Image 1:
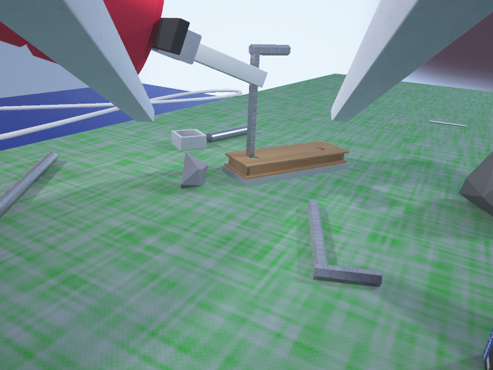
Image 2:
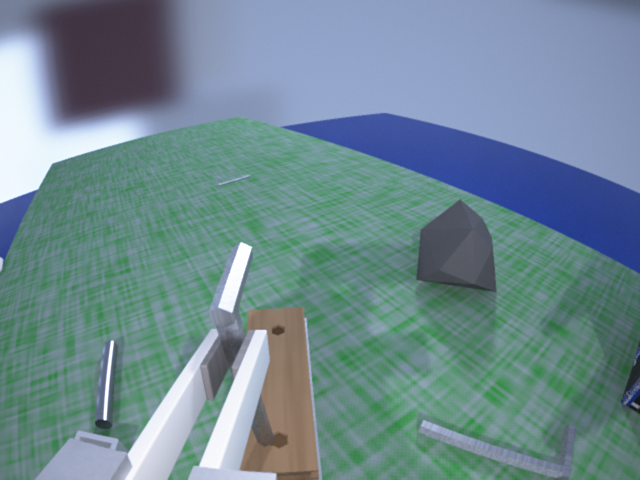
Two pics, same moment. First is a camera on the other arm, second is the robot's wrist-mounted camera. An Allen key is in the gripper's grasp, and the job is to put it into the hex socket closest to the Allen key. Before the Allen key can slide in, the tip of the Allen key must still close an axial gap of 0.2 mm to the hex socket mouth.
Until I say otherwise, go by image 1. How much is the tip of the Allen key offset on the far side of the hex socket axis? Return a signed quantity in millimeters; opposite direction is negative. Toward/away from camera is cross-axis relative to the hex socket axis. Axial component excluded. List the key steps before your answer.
Image 1: tip at (250, 155), hex socket at (253, 157)
Image 2: tip at (265, 439), hex socket at (278, 439)
Let g be the gap along the axis, d the offset away from image 1's camera, and s the offset to the right in image 1
s ≈ -3.2 mm
In image 1 it looks 1.7 mm out along the axis: 0.95 g + 0.31 d = 1.7
In image 2 it looks -5.7 mm across the axis (right is positive): -0.7 d + 0.71 s = -5.7
Solving: g = 0.2 mm, d = 4.9 mm
Answer: 4.9
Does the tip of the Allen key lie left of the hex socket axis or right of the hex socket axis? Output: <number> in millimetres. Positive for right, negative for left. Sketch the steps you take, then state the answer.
Tip at (250, 155), hex socket at (253, 157)
Gap along the axis ≈ 0.2 mm
Pushed straight in, it lands at (250, 155)
Its miss has a component of 3.9 px left
Scale that way ≈ 1.22 px/mm
Offset = 3.9 / 1.22 = 3.2 mm
Answer: -3.2
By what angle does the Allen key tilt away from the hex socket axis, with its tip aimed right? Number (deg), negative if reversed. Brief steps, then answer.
Tip at (250, 155)
50 mm back along its center line: (253, 93)
If it were straight, that would be at (254, 93)
The difference has a component of 1.4 px left
At about 1.29 px/mm, that's 1.4 / 1.29 = 1.1 mm
Its tail end leans asin(1.1 / 50) = 1° that way, so its tip points right
Answer: 1
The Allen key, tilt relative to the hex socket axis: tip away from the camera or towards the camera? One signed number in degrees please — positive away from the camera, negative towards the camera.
0
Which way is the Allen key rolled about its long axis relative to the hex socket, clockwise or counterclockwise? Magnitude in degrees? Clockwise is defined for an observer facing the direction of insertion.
clockwise, 5°
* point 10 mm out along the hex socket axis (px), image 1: (254, 145)
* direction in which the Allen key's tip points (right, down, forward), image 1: [-0.04, 0.92, 0.38]
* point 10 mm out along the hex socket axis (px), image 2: (276, 429)
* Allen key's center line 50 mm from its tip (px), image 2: (244, 376)
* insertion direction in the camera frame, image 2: [0.02, 0.87, 0.50]
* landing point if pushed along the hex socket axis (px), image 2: (265, 440)
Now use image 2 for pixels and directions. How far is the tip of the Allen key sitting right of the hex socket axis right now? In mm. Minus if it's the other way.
-5.6
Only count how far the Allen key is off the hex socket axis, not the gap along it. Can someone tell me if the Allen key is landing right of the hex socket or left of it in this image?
It's landing left of it.
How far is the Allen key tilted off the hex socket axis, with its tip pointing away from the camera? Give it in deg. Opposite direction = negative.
1
